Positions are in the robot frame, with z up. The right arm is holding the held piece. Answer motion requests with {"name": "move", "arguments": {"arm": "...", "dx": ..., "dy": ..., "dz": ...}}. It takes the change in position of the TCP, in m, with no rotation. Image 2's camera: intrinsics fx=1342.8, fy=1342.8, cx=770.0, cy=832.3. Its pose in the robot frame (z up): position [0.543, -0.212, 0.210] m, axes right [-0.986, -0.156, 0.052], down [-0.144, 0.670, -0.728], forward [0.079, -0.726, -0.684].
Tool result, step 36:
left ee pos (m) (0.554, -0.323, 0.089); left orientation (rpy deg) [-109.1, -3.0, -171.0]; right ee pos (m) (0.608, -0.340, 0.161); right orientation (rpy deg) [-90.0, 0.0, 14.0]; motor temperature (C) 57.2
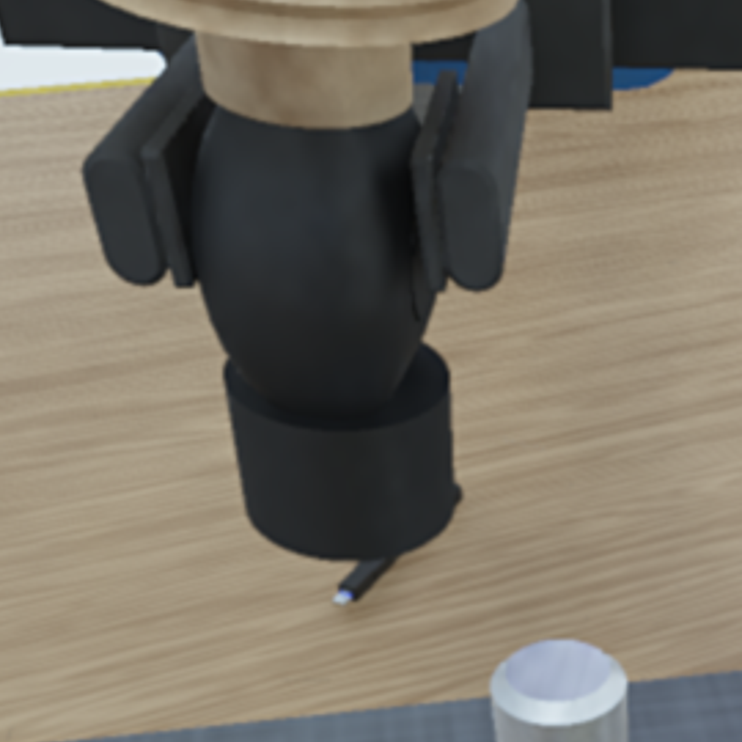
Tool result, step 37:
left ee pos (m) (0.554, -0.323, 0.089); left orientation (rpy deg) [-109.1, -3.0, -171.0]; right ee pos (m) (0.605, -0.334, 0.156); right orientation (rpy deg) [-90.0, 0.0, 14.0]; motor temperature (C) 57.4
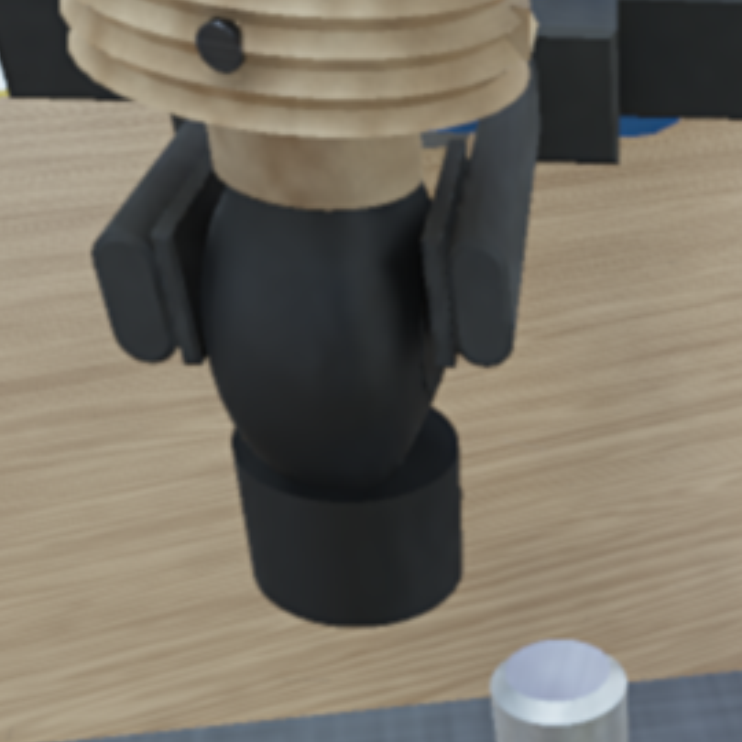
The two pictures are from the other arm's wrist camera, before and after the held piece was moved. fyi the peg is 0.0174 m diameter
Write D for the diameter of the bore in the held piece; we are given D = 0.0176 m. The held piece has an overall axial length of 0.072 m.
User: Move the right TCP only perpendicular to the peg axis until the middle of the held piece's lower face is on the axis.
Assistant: {"name": "move", "arguments": {"arm": "right", "dx": -0.025, "dy": 0.001, "dz": 0.000}}
